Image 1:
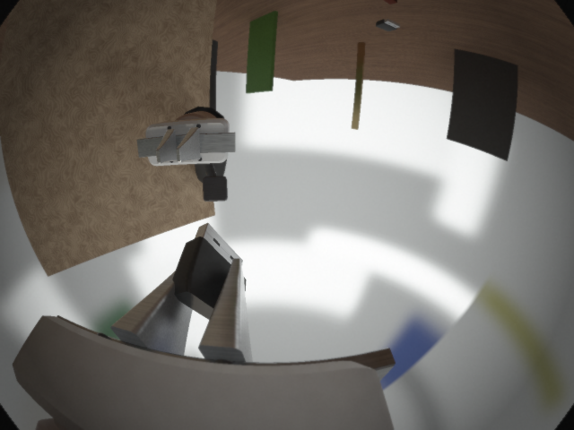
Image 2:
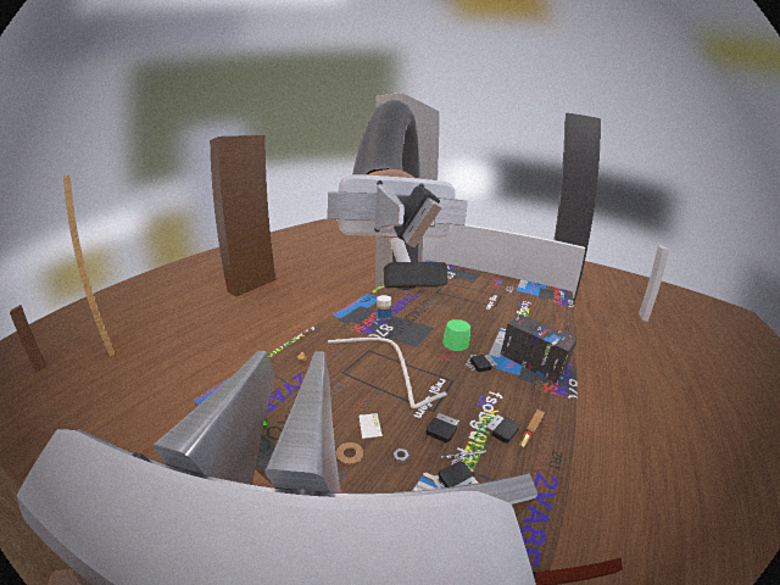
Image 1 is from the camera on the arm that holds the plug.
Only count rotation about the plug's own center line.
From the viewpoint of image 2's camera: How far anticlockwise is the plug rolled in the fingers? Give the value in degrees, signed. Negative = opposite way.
-26
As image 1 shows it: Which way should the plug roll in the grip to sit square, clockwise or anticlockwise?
Clockwise
